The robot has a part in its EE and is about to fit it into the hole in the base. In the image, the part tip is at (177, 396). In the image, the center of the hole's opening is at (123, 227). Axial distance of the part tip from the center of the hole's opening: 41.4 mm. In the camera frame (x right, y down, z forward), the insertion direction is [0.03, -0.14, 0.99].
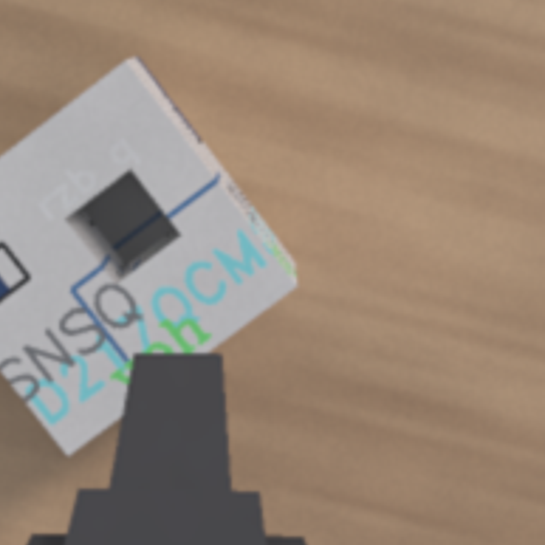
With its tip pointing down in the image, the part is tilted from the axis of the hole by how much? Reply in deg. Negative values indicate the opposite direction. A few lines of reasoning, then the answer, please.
Tip at (177, 396)
50 mm back along its center line: (170, 533)
If it were straight, that would be at (148, 528)
The difference has a component of 4.9 px down in the image
At about 11.2 px/mm, that's 4.9 / 11.2 = 0.4 mm
Its tail end leans asin(0.4 / 50) = 0° that way
Answer: 0
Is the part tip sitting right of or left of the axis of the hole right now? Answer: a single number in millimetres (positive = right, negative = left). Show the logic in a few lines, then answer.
Tip at (177, 396), hole at (123, 227)
Gap along the axis ≈ 41.4 mm
Pushed straight in, it lands at (192, 329)
Its miss has a component of 68.8 px right
Scale that way ≈ 7.13 px/mm
Offset = 68.8 / 7.13 = 9.6 mm
Answer: 9.6
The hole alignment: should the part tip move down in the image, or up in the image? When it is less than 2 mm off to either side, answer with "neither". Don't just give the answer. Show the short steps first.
Tip at (177, 396), hole at (123, 227)
Gap along the axis ≈ 41.4 mm
Pushed straight in, it lands at (192, 329)
Its miss has a component of 102.3 px down in the image
Scale that way ≈ 7.05 px/mm
Offset = 102.3 / 7.05 = 14.5 mm
Answer: up
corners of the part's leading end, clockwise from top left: (133, 352), (222, 353), (221, 440), (133, 439)
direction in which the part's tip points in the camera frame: [0.00, -0.15, 0.99]
